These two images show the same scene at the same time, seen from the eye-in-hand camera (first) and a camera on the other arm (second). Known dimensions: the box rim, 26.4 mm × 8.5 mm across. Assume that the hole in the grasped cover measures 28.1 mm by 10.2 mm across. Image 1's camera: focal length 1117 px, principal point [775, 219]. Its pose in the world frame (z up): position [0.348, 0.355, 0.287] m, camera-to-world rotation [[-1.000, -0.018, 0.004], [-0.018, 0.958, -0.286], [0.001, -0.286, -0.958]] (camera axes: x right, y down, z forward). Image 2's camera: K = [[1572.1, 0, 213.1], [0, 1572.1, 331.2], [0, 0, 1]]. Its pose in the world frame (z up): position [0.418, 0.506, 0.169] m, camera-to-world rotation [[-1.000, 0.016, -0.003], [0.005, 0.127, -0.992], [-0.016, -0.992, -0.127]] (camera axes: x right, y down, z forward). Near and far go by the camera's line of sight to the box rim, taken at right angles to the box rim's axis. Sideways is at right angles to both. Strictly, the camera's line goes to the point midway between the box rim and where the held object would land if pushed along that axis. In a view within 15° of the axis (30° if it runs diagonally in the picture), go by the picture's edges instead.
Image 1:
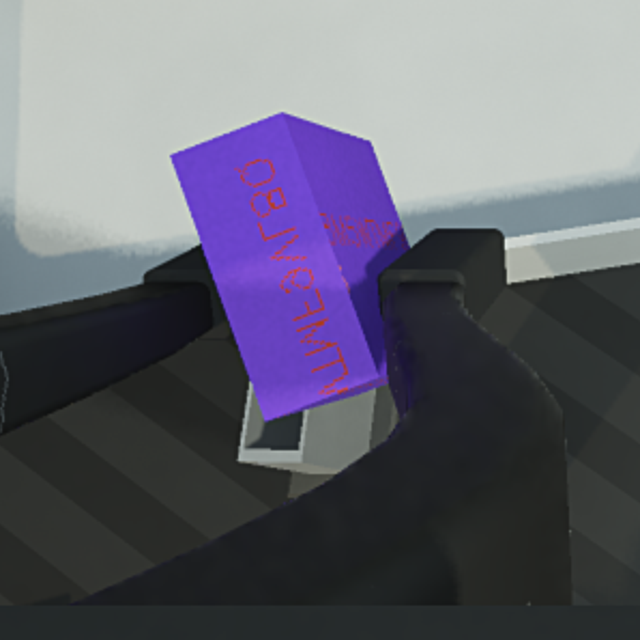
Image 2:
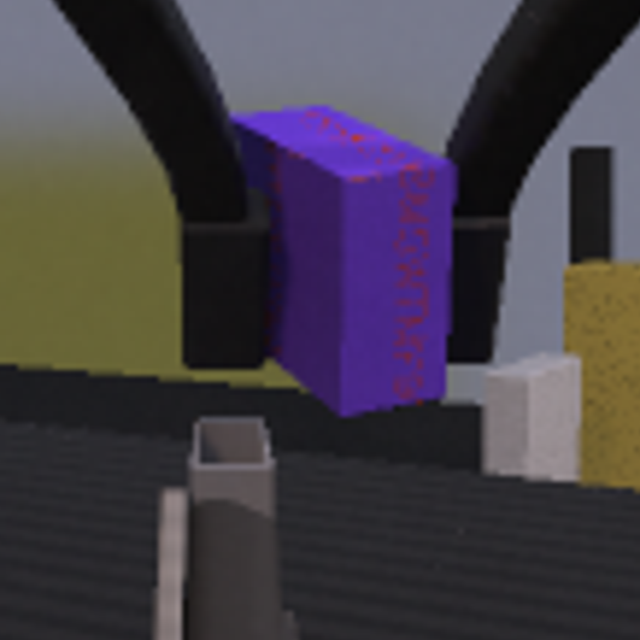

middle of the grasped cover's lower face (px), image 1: [365, 267]
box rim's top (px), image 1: [283, 363]
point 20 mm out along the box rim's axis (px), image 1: [213, 336]
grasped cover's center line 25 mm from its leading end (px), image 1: [283, 265]
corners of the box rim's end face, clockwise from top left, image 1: [266, 269], [327, 270], [301, 462], [237, 461]
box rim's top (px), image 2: [230, 442]
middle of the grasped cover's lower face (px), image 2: [330, 361]
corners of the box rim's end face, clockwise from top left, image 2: [193, 421], [263, 420], [272, 466], [191, 467]
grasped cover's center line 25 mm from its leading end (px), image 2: [333, 158]
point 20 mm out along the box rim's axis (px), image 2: [227, 266]
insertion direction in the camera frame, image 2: [0.02, 0.99, 0.13]
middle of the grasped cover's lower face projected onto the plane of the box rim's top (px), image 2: [331, 421]
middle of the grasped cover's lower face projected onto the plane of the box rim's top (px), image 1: [383, 280]
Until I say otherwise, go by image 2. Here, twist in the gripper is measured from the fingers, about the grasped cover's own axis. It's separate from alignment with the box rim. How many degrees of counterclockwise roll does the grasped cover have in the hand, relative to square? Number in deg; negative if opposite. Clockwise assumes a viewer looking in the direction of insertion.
21
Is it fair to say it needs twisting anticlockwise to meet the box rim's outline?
No
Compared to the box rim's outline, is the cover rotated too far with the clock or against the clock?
against
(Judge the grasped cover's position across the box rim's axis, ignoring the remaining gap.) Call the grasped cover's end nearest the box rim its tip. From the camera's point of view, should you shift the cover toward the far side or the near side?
The near side
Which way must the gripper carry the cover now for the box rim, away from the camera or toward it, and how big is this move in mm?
Toward the camera, 12.5 mm.
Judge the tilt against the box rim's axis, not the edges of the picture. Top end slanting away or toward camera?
toward
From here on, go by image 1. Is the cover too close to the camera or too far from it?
Too close
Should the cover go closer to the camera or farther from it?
Farther
